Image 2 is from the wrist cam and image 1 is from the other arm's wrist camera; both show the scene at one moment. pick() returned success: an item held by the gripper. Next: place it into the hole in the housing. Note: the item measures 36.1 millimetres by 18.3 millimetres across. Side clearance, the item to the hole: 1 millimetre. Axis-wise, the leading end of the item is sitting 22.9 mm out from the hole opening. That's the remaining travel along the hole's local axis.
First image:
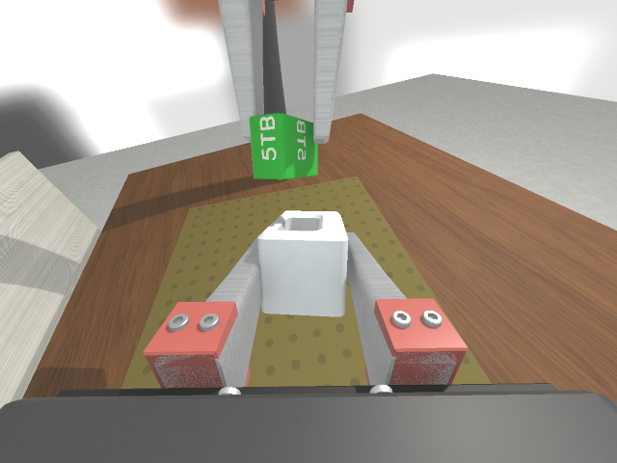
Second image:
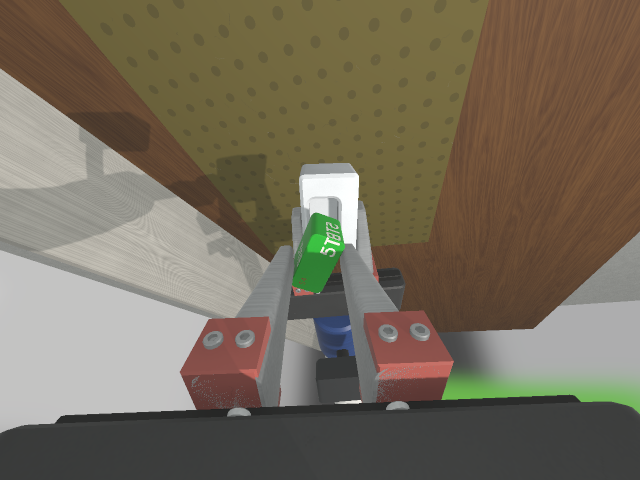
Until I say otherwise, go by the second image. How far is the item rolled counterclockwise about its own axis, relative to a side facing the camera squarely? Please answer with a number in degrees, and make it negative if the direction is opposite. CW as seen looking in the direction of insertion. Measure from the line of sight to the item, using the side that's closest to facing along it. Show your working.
Across its leading end, its midline runs from (303, 236) to (329, 245)
Square to the camera, that would run from (302, 240) to (330, 240)
So it's rolled about 22° clockwise
=> -22
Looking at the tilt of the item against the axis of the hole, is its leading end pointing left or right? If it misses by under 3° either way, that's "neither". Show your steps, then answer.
Leading end at (316, 240)
20 mm back along its center line: (316, 259)
If it were straight, that would be at (316, 258)
The difference has a component of 0.3 px left
At about 1.84 px/mm, that's 0.3 / 1.84 = 0.2 mm
Its tail end leans asin(0.2 / 20) = 1° that way, so its leading end points right
=> neither
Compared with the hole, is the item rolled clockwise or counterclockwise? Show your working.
Across its leading end, its midline runs from (303, 236) to (329, 245)
Matched to the hole, that would run from (302, 241) to (330, 240)
So it's rolled about 23° clockwise
=> Clockwise
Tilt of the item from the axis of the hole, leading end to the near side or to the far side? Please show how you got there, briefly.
If it were straight, the item would be seen about 28° from end-on
It's seen about 31° from end-on
Its tail end leans 31 - 28 = 3° to the far side, so its leading end points to the near side
=> Near side
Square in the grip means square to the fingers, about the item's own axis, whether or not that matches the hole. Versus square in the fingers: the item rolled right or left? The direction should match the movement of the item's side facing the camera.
Right
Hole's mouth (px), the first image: (300, 221)
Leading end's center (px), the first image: (288, 176)
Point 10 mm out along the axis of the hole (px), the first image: (299, 202)
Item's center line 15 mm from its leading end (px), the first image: (287, 145)
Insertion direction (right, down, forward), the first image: [0.00, 0.97, 0.25]
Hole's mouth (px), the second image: (324, 225)
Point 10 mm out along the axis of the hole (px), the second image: (324, 231)
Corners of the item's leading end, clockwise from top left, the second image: (313, 211), (341, 221), (319, 266), (294, 258)
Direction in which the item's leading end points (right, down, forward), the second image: [-0.02, -0.51, 0.86]
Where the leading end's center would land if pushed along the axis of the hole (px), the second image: (316, 225)
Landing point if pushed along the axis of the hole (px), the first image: (289, 220)
